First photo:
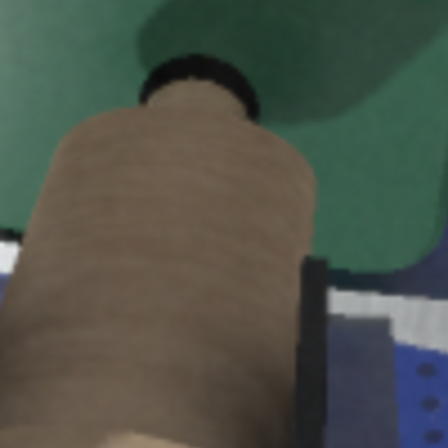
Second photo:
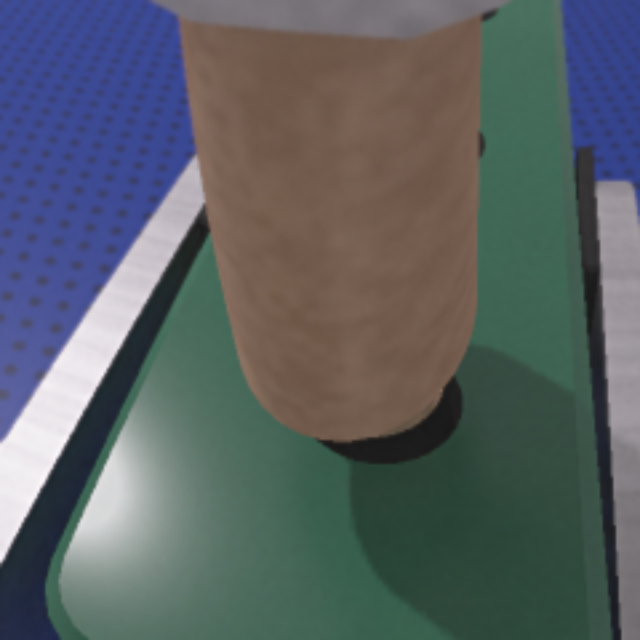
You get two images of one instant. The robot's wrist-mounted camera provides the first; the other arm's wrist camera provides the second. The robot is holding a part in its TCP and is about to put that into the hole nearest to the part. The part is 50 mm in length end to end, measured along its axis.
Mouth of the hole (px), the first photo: (198, 107)
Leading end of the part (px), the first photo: (196, 123)
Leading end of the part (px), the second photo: (369, 383)
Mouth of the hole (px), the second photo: (380, 399)
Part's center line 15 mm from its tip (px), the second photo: (353, 233)
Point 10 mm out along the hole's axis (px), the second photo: (371, 312)
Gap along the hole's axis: 2.1 mm
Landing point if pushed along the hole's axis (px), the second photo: (372, 399)
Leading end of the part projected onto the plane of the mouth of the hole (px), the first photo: (198, 113)

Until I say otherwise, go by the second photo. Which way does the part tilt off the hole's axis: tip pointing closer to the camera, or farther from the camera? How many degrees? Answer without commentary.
0°

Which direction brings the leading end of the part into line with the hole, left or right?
Right

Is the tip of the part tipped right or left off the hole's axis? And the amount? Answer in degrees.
0°
